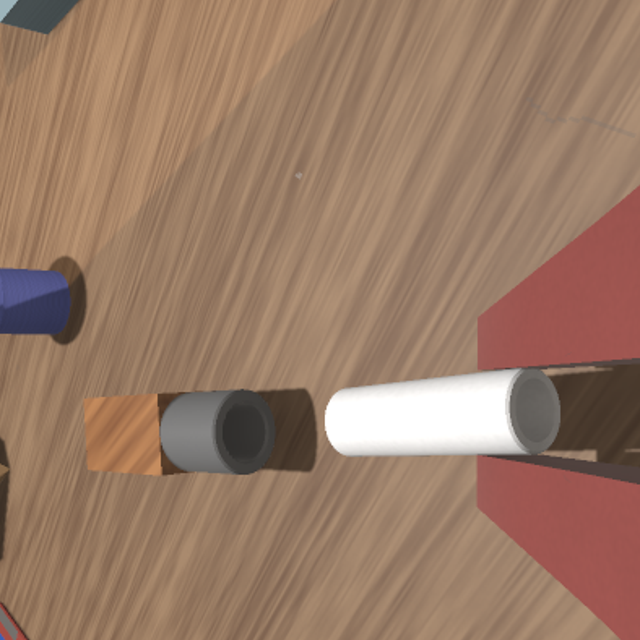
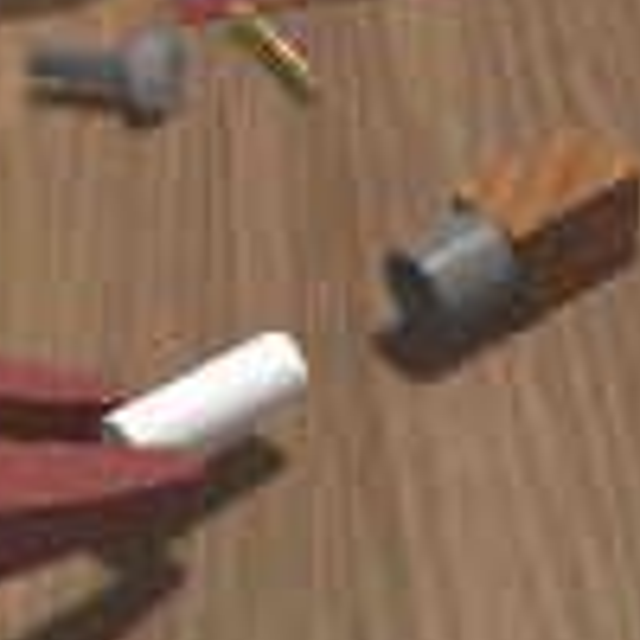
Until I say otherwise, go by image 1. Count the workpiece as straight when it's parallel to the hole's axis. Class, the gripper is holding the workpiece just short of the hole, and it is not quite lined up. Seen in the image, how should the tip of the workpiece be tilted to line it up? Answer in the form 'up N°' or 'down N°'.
up 2°

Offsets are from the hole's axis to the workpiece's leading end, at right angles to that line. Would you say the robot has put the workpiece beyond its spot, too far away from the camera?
No

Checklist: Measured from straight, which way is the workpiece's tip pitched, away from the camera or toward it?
The tip is pitched 5° away from the camera.

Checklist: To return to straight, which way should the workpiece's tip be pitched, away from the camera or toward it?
The tip should be pitched 5° toward the camera.

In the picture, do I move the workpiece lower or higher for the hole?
Move it lower in the picture.
